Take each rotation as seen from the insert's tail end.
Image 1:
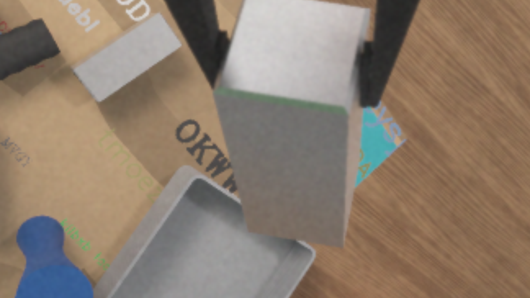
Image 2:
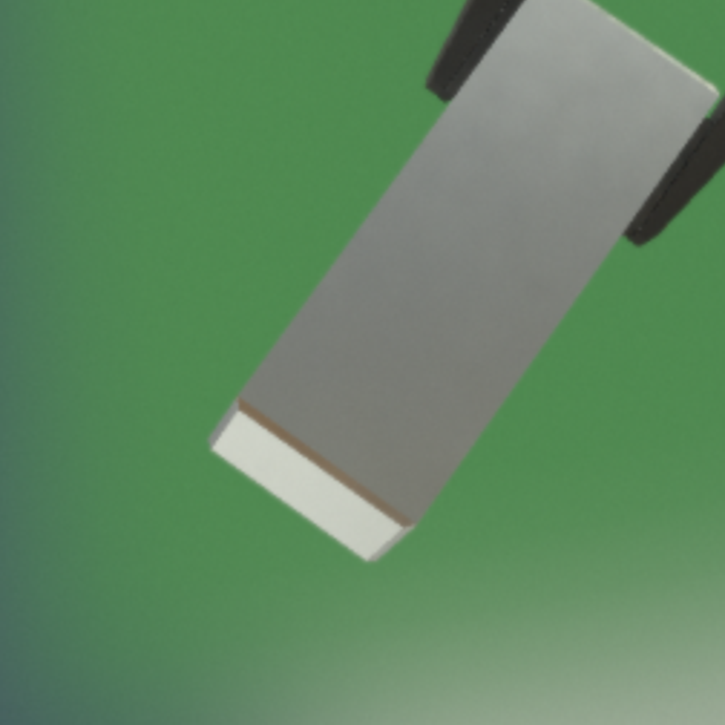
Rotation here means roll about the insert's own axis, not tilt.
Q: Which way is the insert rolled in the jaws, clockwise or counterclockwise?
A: clockwise

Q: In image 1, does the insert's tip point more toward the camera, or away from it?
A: away

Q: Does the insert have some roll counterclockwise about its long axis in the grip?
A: no
